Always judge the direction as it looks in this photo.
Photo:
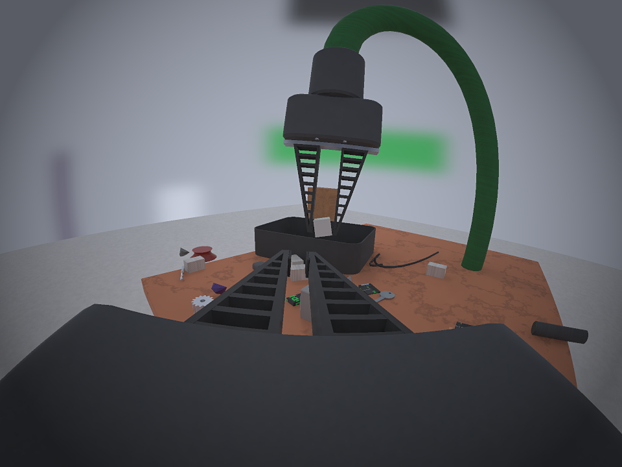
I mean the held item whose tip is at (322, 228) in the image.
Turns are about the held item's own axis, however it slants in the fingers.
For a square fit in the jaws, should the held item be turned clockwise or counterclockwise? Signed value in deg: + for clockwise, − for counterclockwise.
13.2
